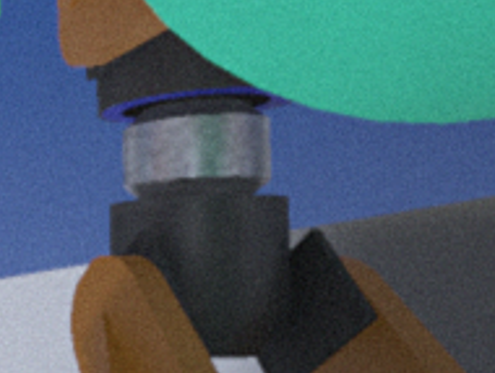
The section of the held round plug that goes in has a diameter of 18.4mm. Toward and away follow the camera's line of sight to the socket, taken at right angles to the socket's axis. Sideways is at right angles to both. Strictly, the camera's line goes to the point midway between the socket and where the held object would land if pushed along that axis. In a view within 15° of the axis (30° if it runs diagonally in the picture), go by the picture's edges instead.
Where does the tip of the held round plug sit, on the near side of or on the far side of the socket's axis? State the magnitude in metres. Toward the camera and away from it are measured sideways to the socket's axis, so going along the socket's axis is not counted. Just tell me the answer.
0.0000 m
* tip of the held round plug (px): (192, 108)
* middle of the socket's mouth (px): (192, 107)
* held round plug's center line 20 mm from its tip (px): (195, 242)
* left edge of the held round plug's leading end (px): (143, 113)
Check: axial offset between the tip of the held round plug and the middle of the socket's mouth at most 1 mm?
yes
